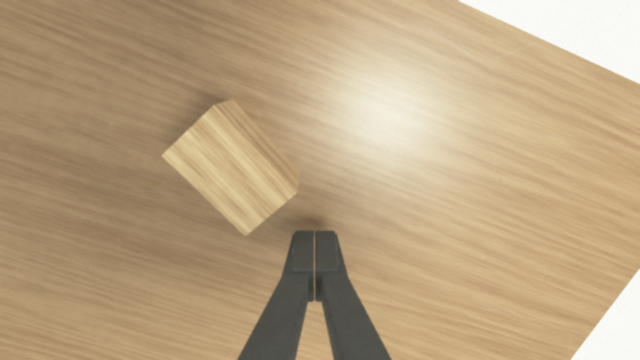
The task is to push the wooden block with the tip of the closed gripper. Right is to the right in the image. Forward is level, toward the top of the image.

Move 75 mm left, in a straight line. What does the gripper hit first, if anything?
Nothing

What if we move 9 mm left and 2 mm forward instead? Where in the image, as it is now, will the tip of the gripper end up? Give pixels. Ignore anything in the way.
(291, 238)

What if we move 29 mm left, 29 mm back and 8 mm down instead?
(248, 295)

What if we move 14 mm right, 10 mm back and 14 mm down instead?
(347, 250)
